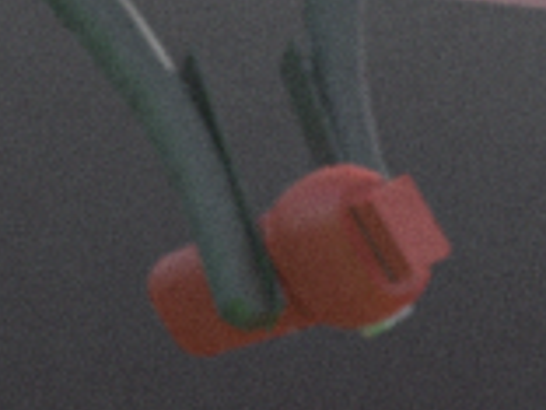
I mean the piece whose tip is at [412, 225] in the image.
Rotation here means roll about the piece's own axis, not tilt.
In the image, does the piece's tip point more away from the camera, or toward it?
toward
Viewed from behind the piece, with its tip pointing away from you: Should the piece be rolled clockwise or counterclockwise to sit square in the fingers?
counterclockwise
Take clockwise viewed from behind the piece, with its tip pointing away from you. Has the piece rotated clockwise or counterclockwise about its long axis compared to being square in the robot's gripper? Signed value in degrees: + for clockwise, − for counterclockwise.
24
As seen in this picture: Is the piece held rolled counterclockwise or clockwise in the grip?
counterclockwise
